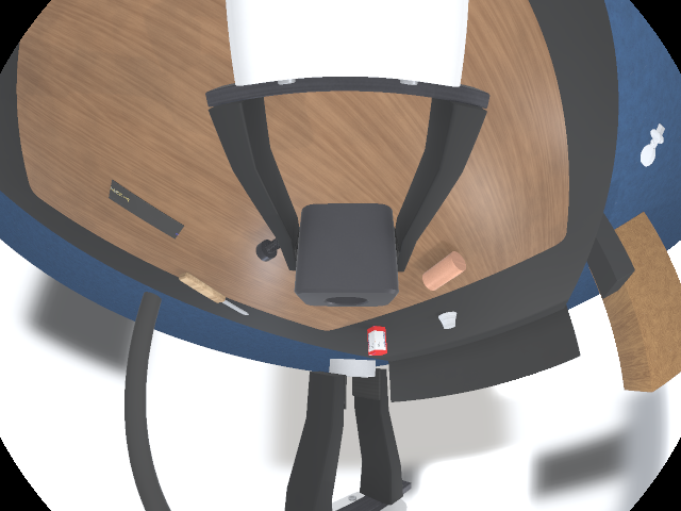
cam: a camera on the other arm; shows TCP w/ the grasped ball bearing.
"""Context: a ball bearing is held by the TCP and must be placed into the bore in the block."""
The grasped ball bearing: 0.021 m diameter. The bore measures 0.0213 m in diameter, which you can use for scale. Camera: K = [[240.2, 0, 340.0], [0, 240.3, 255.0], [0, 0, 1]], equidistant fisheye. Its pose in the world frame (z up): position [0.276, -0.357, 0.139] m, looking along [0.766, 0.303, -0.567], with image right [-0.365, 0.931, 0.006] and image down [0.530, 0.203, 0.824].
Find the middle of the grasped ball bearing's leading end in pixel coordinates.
[352, 360]
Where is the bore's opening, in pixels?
[346, 301]
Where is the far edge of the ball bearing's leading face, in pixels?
[352, 360]
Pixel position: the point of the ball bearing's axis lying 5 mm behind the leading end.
[352, 370]
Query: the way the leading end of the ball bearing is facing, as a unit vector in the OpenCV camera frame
[0.06, -0.90, 0.44]
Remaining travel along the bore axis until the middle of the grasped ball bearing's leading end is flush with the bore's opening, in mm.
28.7 mm
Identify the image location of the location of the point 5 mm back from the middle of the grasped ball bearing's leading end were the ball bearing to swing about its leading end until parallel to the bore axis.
[352, 370]
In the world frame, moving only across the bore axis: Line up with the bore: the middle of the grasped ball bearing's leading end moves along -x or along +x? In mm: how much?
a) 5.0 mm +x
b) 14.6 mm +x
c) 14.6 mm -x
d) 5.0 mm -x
a
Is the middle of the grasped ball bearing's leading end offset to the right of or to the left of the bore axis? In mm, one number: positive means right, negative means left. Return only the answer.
3.4
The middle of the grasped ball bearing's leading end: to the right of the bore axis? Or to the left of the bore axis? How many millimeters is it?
3.4 mm right
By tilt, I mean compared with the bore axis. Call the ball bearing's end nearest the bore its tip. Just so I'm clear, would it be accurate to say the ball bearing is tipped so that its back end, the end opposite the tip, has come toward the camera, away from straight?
Yes
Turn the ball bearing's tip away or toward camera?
toward
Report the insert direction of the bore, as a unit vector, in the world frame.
[-0.21, -0.06, -0.98]
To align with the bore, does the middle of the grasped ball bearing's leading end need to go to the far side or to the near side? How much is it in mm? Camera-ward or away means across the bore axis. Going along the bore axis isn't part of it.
Unclear from this view: somewhere between 1.0 mm to the near side and 11.0 mm to the far side. I'd look again from closer, or from another side.
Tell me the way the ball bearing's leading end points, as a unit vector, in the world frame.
[-0.16, 0.01, -0.99]
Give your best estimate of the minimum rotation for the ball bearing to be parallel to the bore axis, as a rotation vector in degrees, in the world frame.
[-4, 3, 1]
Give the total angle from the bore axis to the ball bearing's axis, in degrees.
5
